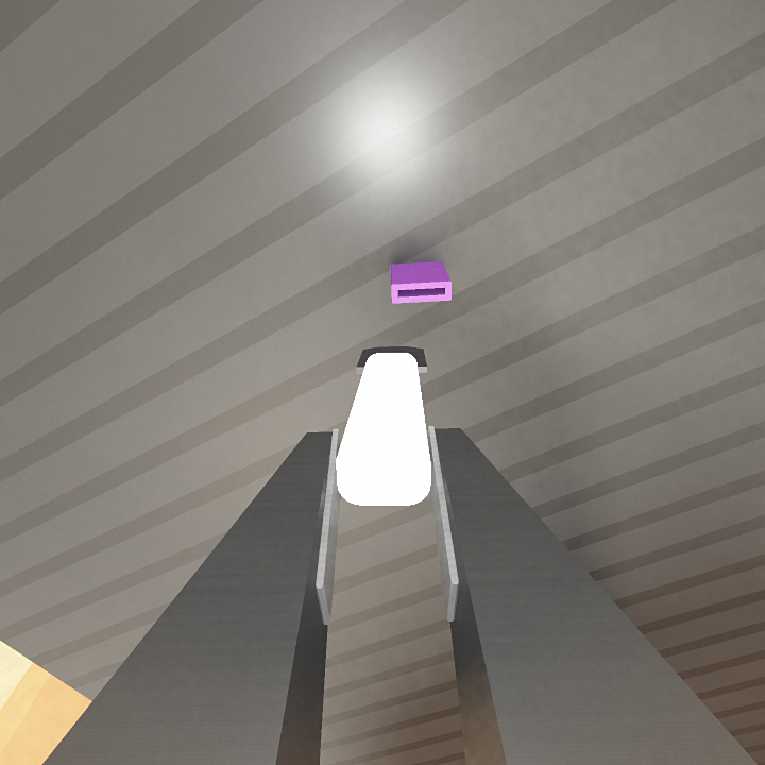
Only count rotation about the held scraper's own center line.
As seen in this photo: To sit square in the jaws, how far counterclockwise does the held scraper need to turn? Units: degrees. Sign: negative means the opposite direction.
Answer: 0
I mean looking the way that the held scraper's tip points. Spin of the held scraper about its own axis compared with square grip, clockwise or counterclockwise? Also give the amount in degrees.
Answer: 0°
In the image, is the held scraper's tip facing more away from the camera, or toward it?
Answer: Away
